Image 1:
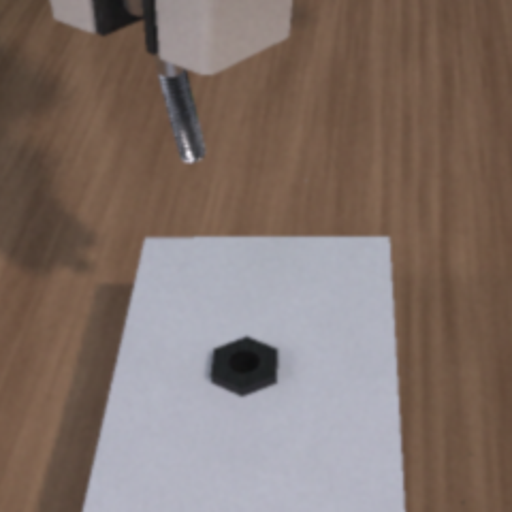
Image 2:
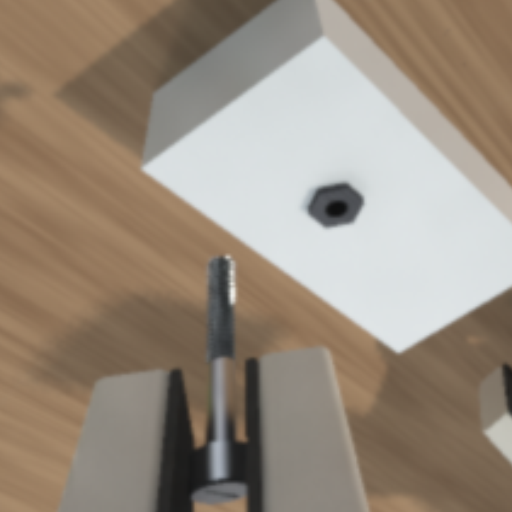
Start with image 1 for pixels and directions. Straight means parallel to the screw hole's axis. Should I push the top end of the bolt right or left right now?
Right
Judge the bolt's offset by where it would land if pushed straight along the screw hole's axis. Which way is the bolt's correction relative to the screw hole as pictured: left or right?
Right
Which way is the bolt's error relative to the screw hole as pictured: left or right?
Left
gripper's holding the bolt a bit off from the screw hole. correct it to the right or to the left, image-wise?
to the right
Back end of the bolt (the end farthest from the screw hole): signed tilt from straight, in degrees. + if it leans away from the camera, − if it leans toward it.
-6°
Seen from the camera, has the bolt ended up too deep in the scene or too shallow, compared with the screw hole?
Too deep
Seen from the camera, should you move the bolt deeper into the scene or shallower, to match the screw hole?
Shallower
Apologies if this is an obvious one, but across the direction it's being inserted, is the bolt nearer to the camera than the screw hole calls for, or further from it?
further
